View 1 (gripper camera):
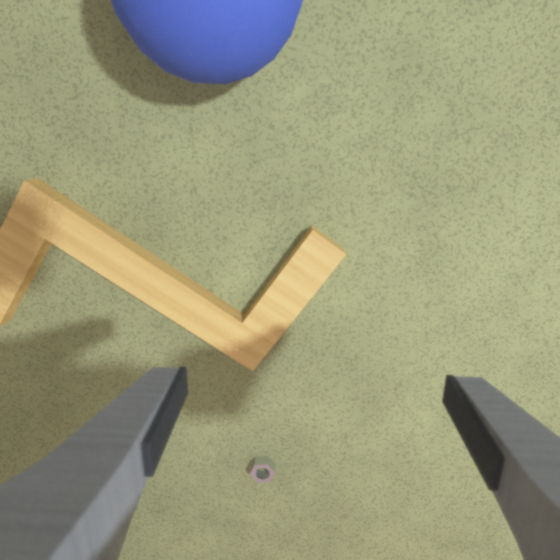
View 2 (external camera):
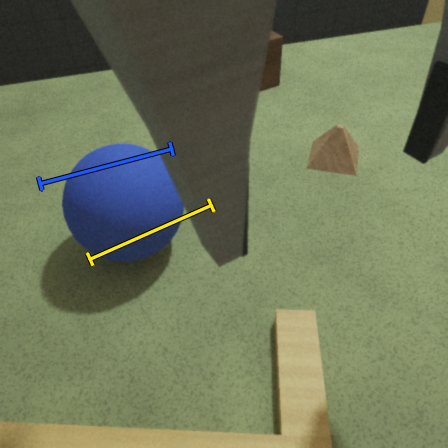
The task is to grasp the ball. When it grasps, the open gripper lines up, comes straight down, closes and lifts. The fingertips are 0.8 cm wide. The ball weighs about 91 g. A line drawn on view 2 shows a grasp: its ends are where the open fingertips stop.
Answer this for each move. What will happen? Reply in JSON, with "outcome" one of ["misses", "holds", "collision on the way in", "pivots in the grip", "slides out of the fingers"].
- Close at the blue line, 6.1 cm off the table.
{"outcome": "slides out of the fingers"}
